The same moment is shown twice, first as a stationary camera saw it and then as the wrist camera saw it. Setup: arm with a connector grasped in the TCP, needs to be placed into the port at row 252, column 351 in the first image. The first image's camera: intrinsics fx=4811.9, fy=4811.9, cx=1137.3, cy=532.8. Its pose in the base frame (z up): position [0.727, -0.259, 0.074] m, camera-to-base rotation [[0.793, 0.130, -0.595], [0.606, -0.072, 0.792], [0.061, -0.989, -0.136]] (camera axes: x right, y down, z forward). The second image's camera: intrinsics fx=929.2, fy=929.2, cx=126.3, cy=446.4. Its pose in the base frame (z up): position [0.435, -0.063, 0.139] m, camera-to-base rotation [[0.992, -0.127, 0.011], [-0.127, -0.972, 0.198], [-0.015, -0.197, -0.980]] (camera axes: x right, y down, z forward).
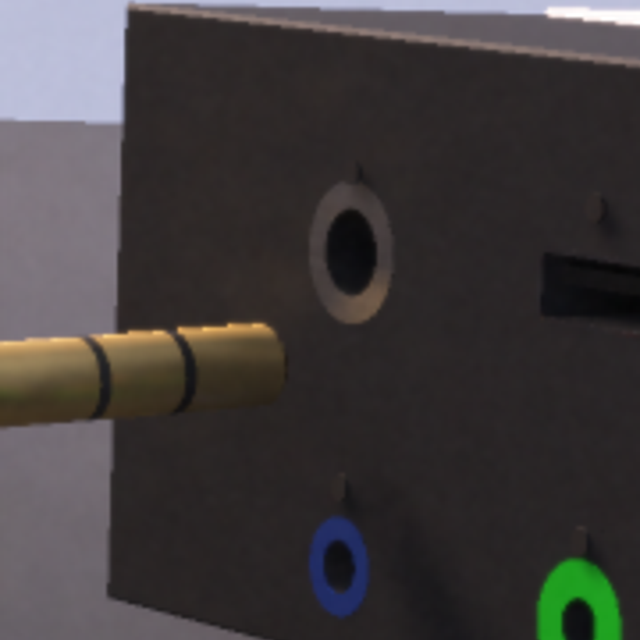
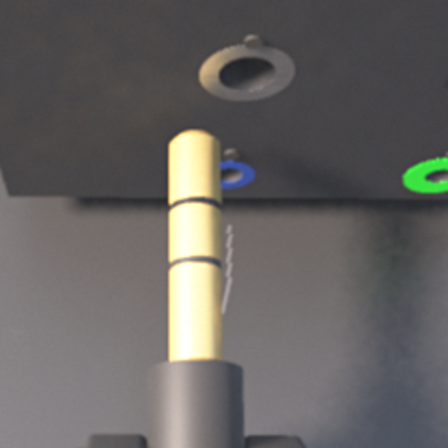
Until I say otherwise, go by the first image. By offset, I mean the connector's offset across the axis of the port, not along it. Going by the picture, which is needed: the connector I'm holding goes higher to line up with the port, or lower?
higher
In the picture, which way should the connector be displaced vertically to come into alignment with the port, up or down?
Up
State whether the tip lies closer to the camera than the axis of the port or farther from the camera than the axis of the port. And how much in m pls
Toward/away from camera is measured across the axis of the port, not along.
Farther, 0.007 m
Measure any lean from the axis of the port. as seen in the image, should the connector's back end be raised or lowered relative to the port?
it should be raised.
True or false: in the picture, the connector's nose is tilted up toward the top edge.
True
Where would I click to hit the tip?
[271, 364]
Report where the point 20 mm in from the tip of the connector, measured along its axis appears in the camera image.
[48, 381]
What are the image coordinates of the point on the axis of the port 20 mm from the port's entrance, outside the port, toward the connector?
[129, 255]
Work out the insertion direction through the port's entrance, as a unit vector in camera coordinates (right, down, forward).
[0.71, -0.05, 0.70]
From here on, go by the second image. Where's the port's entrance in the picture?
[247, 73]
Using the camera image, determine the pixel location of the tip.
[195, 139]
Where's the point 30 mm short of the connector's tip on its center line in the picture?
[195, 371]
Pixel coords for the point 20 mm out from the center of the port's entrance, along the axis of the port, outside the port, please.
[249, 233]
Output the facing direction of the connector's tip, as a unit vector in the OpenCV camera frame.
[0.01, -0.99, 0.16]
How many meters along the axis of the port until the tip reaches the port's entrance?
0.003 m
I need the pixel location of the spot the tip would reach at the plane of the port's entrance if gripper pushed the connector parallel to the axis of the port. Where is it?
[195, 116]
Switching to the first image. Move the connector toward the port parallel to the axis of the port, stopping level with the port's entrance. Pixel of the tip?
[305, 362]
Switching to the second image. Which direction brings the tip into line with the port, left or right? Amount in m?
Right, 0.006 m
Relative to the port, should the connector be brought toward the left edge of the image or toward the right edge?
It should be brought toward the right edge.
